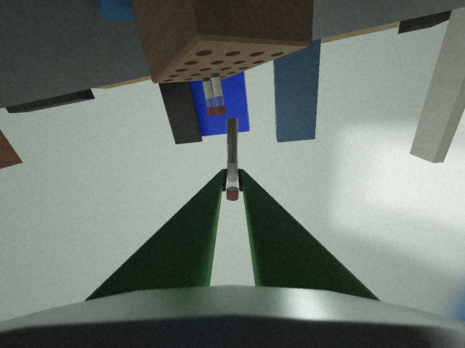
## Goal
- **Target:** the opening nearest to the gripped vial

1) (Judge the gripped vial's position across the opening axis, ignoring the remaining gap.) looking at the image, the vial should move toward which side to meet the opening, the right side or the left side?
the right side

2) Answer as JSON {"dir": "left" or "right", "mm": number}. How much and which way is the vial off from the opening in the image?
{"dir": "left", "mm": 6}

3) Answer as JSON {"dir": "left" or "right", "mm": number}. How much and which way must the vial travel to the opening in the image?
{"dir": "right", "mm": 6}

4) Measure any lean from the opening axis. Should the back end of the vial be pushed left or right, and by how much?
Right, 8°
